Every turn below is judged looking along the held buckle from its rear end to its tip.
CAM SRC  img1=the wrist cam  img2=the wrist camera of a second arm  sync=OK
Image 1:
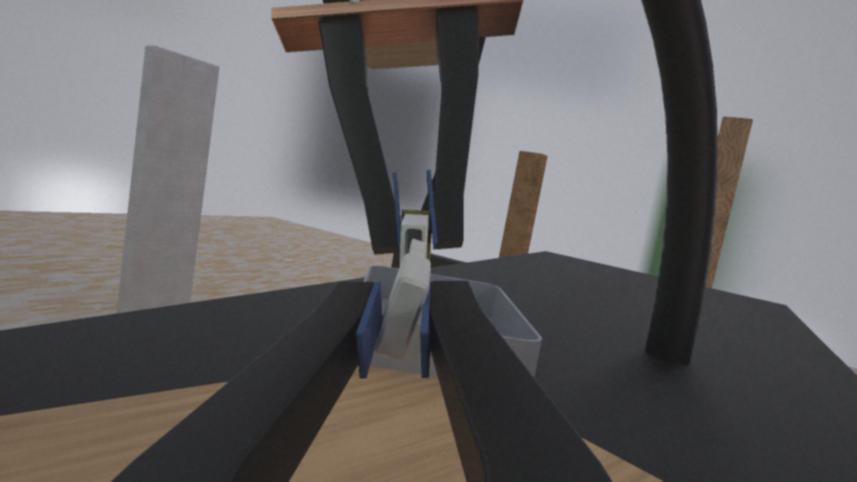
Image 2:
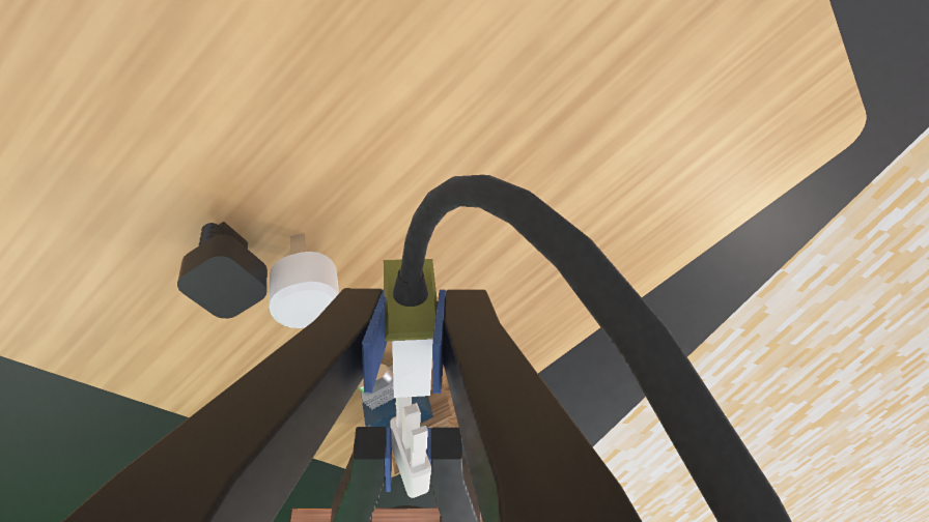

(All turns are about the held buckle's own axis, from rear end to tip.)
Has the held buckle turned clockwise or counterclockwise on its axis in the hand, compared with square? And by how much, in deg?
21° clockwise

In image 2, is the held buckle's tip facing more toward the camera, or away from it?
Toward

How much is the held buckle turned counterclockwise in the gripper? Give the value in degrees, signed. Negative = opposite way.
-21
